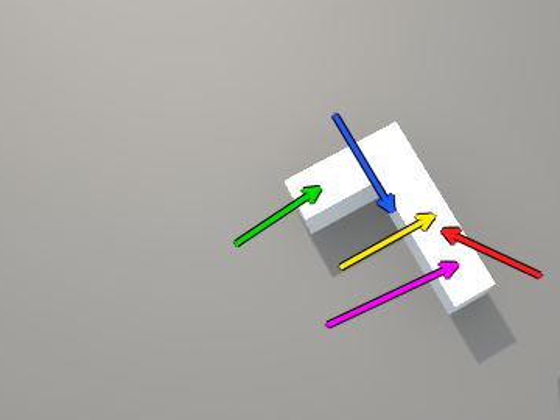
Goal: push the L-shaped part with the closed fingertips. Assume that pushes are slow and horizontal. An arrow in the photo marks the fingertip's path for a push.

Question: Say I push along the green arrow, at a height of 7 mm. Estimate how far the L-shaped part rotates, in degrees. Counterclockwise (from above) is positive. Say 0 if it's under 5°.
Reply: -14
